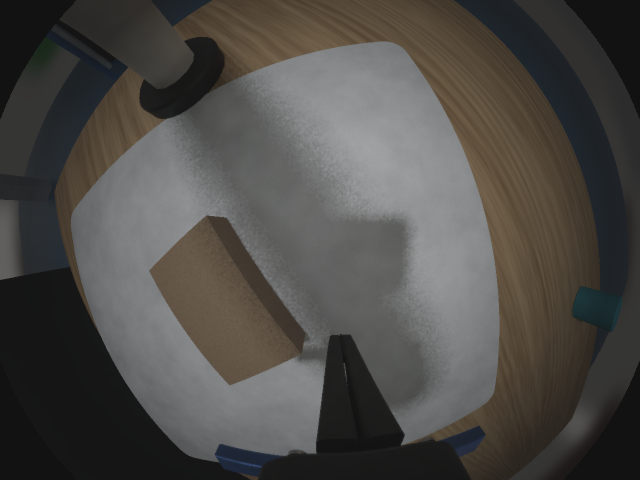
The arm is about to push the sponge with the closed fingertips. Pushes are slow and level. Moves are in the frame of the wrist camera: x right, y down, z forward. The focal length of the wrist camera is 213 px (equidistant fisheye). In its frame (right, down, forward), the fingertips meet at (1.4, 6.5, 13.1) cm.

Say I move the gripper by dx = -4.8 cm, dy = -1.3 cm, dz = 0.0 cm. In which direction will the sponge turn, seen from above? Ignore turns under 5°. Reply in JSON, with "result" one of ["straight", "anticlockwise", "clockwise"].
{"result": "clockwise"}

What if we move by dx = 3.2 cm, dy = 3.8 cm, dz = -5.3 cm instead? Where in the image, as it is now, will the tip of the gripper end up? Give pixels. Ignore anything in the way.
(403, 427)
